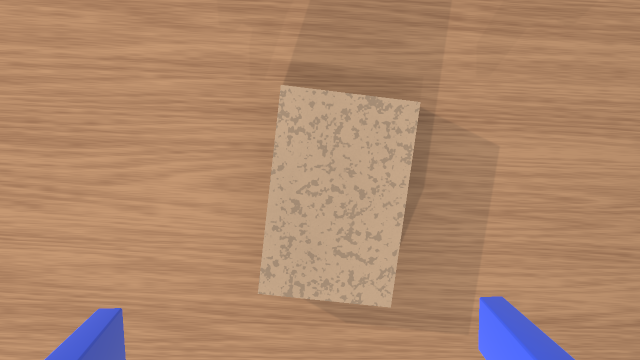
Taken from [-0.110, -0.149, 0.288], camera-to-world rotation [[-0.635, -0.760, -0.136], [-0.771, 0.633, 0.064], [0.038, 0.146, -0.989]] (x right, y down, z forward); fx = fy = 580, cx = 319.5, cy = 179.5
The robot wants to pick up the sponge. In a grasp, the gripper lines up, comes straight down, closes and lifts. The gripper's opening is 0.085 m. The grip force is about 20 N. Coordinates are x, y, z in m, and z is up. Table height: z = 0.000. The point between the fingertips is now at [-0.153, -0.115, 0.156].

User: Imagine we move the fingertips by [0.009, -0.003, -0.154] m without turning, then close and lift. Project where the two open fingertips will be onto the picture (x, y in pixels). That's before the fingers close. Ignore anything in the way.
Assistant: [208, 191] and [378, 187]

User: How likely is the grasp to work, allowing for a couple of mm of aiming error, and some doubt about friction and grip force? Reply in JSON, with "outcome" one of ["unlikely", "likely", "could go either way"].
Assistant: {"outcome": "unlikely"}

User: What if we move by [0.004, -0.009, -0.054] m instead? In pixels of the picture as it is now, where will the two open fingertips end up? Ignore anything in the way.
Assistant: [183, 241] and [441, 235]

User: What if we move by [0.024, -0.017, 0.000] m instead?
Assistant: [108, 214] and [475, 205]

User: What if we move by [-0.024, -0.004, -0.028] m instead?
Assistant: [220, 347] and [509, 338]

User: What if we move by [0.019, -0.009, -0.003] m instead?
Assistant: [102, 249] and [458, 240]
